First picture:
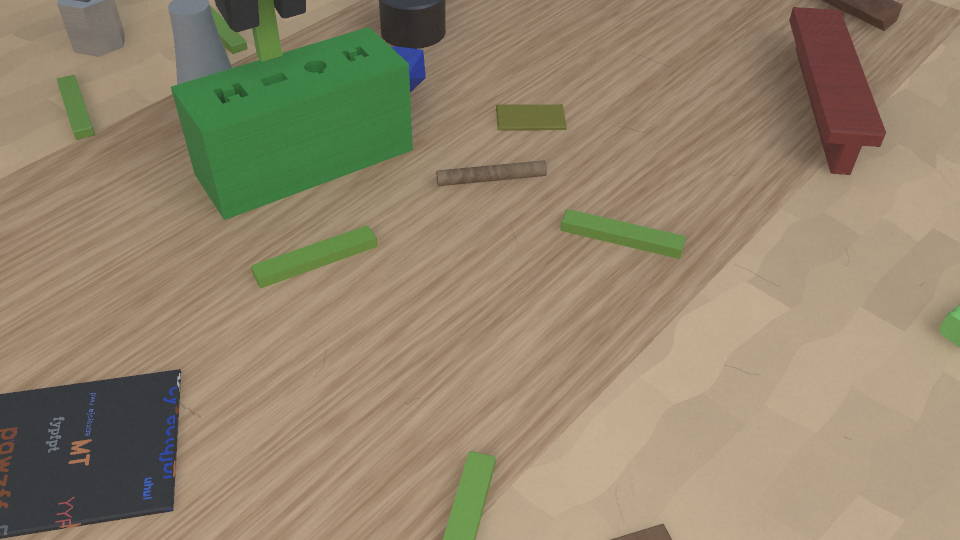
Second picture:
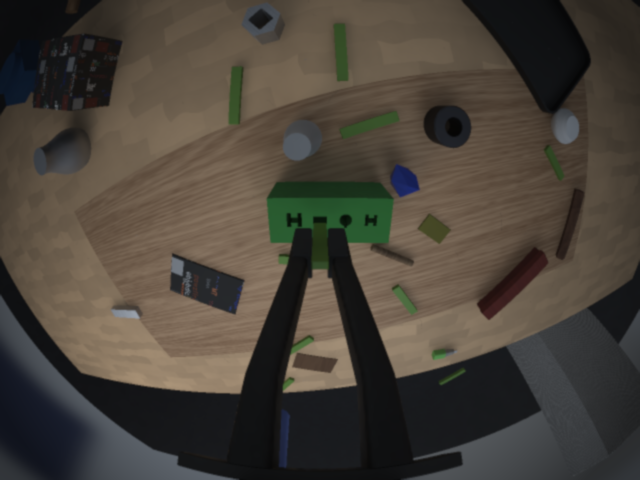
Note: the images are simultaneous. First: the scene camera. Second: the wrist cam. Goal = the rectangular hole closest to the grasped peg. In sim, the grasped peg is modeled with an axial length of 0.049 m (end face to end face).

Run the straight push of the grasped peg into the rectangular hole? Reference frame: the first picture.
Yes. It's lined up and straight, so push it straight in.
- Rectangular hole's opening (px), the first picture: x=273, y=79
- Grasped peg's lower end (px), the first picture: x=270, y=57
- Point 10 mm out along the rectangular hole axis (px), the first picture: x=270, y=57
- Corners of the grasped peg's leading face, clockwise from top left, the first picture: x=258, y=57, x=277, y=52, x=281, y=56, x=262, y=62
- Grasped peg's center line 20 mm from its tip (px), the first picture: x=261, y=10
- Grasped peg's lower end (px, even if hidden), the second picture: x=319, y=226
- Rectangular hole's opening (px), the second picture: x=319, y=220
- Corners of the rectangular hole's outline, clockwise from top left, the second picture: x=313, y=216, x=326, y=216, x=326, y=224, x=313, y=224
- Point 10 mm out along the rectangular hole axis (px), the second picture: x=319, y=226
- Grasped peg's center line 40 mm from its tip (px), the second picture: x=319, y=257
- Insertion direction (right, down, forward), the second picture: [0.00, -0.46, 0.89]
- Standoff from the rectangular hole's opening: 10.1 mm
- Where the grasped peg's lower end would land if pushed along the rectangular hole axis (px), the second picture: x=319, y=220
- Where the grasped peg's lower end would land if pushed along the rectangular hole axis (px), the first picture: x=273, y=79
